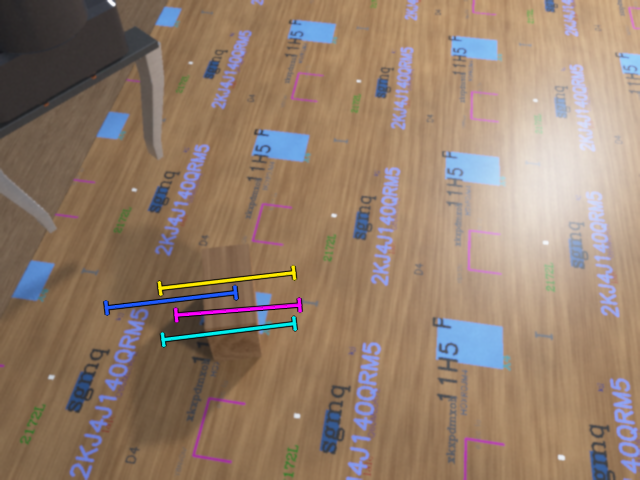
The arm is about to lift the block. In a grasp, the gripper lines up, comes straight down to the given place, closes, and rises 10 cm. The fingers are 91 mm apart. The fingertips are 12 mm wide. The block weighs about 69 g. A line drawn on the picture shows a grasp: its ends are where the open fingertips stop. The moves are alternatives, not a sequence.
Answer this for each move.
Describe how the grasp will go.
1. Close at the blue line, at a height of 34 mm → A finger hits the block on the way in.
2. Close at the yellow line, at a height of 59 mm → The fingers miss it, and close on air.
